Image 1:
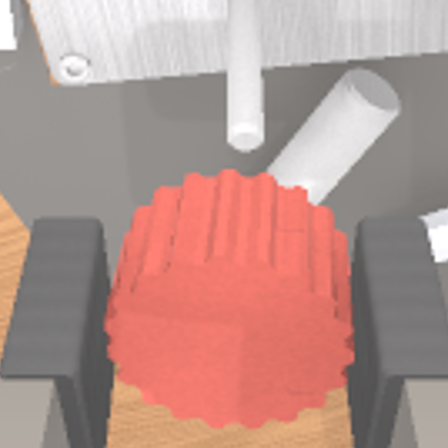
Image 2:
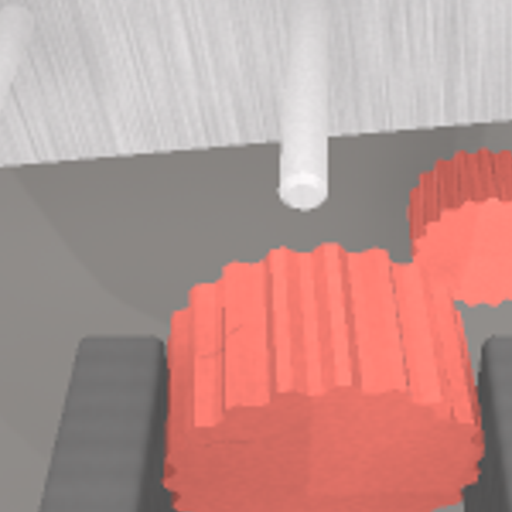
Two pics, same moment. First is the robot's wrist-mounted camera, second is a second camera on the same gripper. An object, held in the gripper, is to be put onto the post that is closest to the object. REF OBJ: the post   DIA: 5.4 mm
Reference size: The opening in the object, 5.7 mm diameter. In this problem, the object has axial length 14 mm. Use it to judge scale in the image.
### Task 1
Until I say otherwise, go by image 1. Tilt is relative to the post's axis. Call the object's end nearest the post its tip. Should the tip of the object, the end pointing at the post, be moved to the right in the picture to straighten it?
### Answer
No
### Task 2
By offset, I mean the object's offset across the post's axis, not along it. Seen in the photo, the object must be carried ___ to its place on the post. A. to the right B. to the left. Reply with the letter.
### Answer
A
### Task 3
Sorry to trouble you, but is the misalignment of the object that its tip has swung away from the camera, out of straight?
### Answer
Yes
